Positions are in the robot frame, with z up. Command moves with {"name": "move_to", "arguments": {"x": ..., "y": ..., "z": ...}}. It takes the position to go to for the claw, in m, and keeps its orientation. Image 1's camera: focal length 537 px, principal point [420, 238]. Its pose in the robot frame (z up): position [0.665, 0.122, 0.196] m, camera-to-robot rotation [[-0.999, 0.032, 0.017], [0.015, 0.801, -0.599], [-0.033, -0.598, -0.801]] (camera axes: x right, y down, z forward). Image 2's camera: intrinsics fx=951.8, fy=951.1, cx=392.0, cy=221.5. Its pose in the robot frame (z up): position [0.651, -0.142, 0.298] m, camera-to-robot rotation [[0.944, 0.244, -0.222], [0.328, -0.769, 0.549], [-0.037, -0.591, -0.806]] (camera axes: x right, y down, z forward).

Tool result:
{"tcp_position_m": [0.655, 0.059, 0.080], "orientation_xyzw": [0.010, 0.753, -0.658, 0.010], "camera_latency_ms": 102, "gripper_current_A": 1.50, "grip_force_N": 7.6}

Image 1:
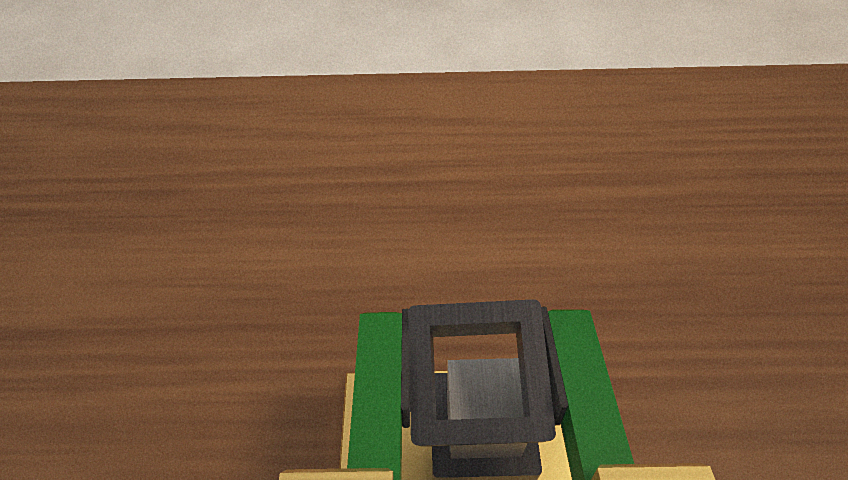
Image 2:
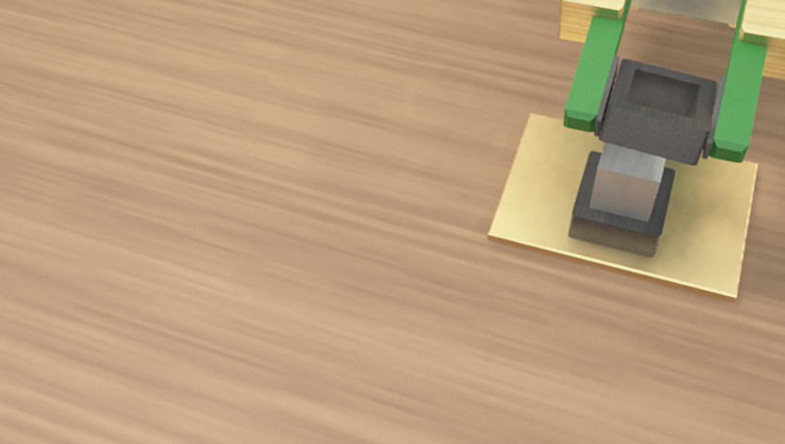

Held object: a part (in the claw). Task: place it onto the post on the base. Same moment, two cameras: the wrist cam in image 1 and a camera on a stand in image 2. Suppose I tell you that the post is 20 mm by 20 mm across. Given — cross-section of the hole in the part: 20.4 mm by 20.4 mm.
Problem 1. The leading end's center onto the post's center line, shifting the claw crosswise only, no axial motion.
{"name": "move_to", "arguments": {"x": 0.652, "y": 0.059, "z": 0.080}}
